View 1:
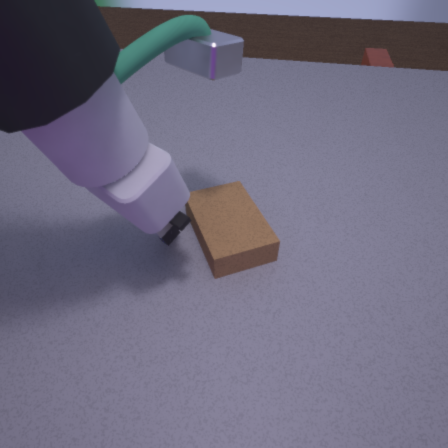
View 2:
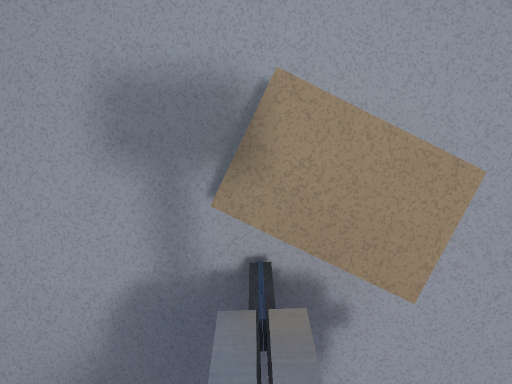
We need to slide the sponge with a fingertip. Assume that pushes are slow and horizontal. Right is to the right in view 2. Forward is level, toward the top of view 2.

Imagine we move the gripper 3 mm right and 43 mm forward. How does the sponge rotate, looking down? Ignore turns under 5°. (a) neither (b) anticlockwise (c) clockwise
c

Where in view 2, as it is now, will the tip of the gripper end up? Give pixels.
(266, 186)

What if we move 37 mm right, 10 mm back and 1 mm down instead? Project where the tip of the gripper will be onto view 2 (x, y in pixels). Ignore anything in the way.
(338, 295)
